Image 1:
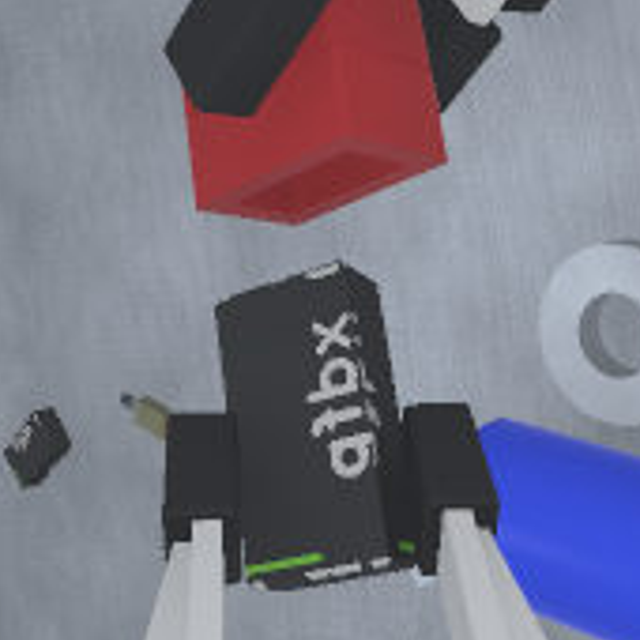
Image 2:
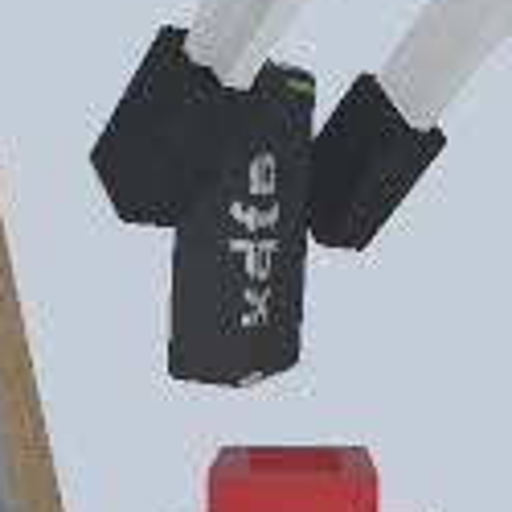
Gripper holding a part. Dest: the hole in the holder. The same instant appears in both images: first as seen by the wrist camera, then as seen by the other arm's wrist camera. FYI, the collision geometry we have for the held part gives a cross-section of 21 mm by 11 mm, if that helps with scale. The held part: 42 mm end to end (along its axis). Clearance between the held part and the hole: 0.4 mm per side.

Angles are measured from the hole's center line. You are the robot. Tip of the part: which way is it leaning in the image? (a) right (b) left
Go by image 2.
b
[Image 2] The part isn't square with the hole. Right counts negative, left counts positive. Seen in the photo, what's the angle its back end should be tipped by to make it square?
4.1°
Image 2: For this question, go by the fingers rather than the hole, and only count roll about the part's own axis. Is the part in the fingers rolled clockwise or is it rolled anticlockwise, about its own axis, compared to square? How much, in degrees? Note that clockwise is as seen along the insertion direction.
30.8° anticlockwise
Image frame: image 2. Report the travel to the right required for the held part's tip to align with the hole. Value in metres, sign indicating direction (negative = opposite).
0.0074
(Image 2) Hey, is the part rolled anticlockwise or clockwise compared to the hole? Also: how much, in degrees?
18.5° clockwise
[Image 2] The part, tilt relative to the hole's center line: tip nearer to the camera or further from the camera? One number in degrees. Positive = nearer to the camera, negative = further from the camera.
-6.0
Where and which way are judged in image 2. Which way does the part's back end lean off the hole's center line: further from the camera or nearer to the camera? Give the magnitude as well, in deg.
6.0° nearer
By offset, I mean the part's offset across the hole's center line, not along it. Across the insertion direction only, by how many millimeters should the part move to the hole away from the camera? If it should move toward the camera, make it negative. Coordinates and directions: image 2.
-15.0 mm
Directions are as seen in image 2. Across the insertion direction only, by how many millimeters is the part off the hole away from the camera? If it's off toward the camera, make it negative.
+15.0 mm
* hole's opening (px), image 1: (319, 185)
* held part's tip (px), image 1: (295, 288)
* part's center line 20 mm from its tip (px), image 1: (314, 422)
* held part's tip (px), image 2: (236, 374)
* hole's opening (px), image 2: (293, 459)
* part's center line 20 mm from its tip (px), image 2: (244, 226)
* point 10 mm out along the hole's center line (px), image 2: (292, 378)
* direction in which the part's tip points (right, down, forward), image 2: [-0.04, 0.95, 0.30]
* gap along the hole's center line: 0.0097 m
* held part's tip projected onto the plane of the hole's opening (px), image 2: (236, 445)
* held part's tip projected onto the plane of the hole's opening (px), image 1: (286, 224)
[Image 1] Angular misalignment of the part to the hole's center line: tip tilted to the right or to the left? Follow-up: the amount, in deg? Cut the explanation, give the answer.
1.3° left
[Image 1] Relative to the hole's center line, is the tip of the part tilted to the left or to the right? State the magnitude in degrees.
1.3° left
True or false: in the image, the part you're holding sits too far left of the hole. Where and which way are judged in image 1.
True
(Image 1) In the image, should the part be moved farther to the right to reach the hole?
Yes
